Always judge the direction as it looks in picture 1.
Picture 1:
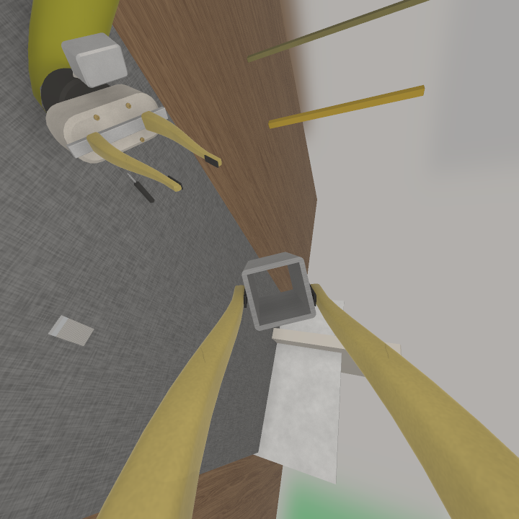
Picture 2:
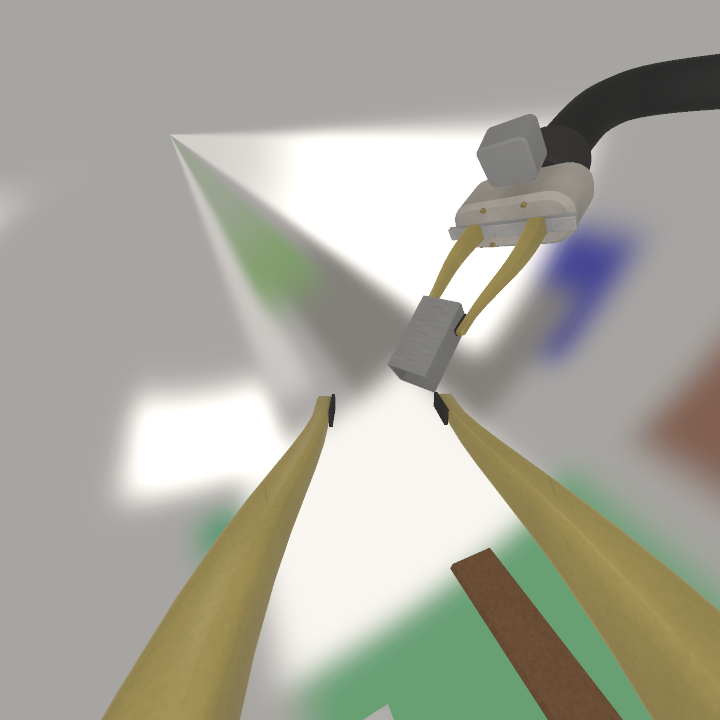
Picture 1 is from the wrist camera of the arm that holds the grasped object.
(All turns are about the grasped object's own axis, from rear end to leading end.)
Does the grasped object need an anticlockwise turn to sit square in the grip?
No

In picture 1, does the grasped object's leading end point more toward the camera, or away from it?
Away
